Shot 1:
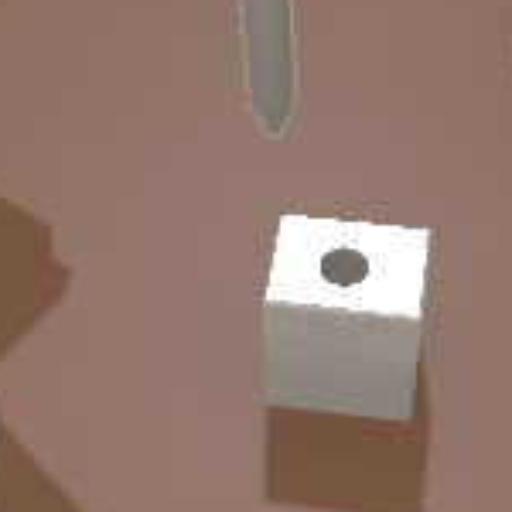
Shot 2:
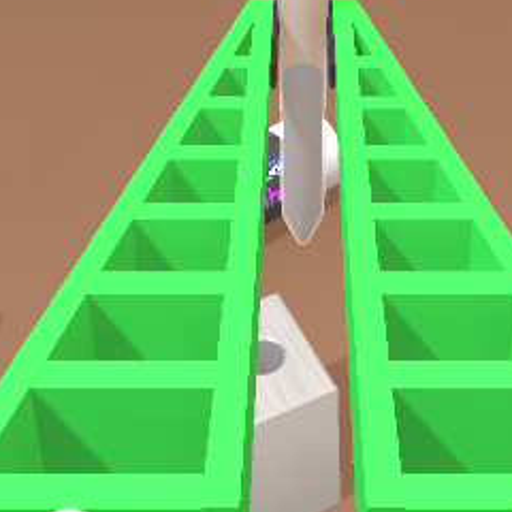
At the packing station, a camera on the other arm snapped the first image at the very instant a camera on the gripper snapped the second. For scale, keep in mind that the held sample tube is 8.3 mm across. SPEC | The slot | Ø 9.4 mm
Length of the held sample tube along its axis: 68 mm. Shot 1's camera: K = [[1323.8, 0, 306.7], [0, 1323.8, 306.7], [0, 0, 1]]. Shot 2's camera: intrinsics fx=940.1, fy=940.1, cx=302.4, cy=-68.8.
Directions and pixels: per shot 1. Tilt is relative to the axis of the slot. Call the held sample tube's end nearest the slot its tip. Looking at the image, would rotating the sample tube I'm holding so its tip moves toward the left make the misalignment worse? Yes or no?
No
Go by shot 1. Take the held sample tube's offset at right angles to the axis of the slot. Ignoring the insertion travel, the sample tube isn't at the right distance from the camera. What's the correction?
Move it farther from the camera.
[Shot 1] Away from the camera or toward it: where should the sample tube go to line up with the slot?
Away from it
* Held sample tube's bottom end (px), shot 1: (274, 135)
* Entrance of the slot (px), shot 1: (344, 266)
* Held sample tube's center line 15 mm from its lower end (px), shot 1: (270, 70)
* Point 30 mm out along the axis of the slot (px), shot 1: (348, 159)
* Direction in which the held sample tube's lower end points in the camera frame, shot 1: [0.03, 0.59, 0.80]
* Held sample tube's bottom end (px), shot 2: (302, 241)
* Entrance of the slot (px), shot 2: (263, 355)
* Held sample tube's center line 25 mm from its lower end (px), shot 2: (302, 135)
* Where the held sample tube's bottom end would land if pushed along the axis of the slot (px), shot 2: (308, 388)
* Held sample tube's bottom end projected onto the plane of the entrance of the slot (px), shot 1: (277, 279)
